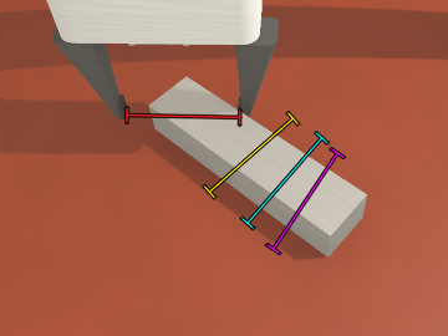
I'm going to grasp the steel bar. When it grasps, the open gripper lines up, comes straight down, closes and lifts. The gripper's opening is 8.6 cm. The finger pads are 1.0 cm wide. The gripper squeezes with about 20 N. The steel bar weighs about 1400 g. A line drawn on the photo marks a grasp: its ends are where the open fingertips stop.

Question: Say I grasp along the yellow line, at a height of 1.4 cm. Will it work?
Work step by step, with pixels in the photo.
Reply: Open fingertips: [209, 191] and [293, 118]
Way in: clear.
The fingers overlap it by 1.4 cm from their tips.
Width at the pads: 3.8 cm
Once gripped, the pads press on it head-on.
Weight: about 1400 g
Center of mass: [250, 158], 0.2 cm horizontally from the middle of where it's gripped
The pads can hold that.
Answer: Yes.
